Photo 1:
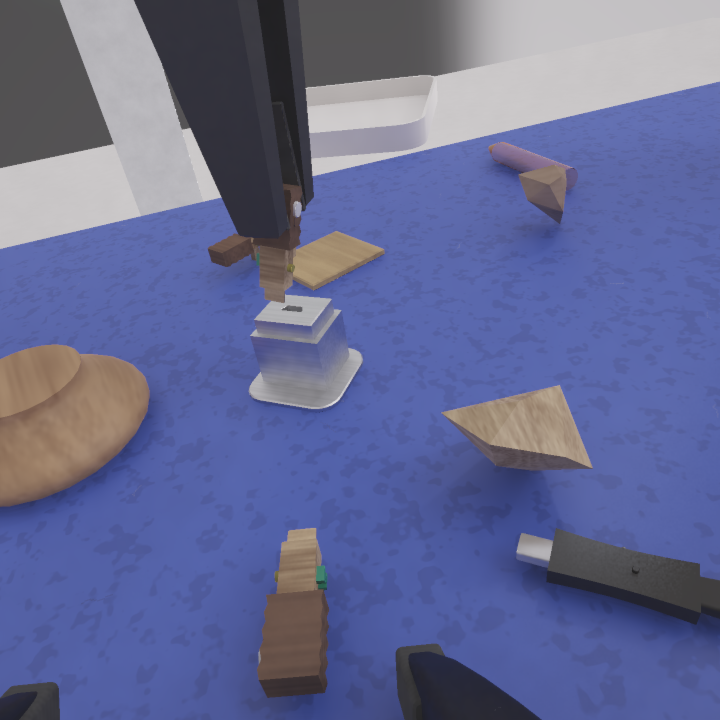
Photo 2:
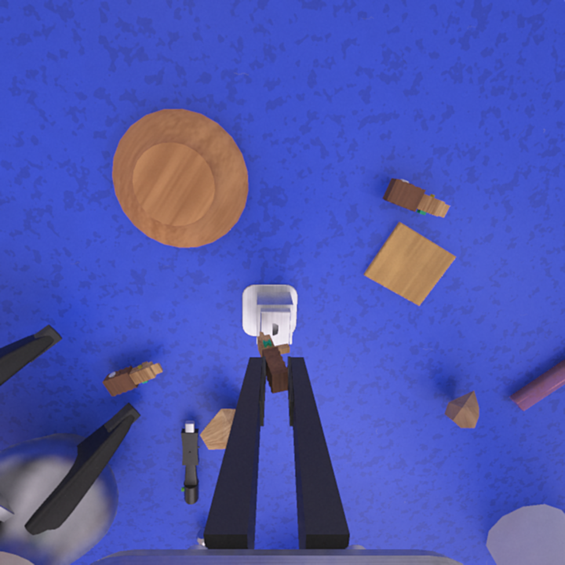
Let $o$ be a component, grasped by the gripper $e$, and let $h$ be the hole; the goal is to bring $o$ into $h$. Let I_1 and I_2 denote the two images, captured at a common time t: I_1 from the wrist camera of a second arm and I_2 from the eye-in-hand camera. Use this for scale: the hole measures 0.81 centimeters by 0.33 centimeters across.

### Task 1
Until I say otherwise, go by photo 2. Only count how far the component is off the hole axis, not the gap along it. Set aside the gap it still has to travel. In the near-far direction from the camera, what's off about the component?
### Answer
It's too near the camera.
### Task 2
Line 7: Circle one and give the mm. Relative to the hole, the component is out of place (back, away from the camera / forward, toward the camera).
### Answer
Forward, toward the camera, 1 mm
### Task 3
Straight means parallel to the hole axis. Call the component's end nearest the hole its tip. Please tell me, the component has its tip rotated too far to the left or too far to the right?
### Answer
Too far to the left.
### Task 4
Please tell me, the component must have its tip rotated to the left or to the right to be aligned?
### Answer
To the right.
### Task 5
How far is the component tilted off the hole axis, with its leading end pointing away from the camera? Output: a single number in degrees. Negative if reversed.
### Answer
-9
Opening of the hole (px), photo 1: [293, 308]
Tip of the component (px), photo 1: [275, 300]
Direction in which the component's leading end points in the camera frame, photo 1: [-0.08, 0.89, 0.45]
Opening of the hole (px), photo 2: [275, 329]
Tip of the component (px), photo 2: [261, 336]
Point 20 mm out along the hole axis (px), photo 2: [277, 347]
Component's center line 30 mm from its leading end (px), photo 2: [276, 372]
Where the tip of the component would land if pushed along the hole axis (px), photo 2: [261, 329]
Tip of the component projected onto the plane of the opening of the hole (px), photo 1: [281, 321]
